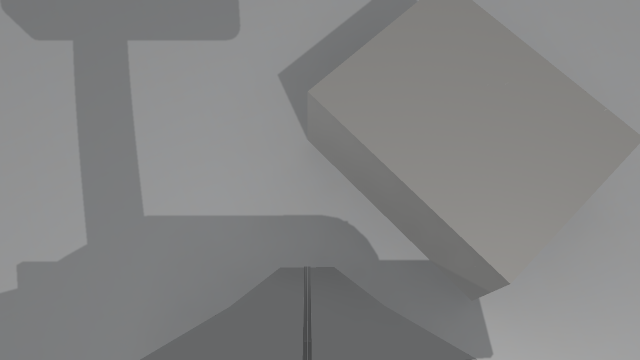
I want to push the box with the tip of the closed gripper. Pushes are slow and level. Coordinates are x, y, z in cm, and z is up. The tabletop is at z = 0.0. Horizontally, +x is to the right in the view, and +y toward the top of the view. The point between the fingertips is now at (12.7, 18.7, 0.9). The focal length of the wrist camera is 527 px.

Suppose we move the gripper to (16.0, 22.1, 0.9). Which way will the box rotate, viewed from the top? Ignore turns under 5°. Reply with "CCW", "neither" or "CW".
neither

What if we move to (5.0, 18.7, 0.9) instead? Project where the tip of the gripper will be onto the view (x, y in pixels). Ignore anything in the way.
(25, 288)

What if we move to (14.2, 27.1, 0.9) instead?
(356, 33)

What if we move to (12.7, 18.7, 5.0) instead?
(307, 259)

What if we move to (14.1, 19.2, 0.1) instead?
(356, 279)

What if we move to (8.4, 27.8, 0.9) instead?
(180, 11)
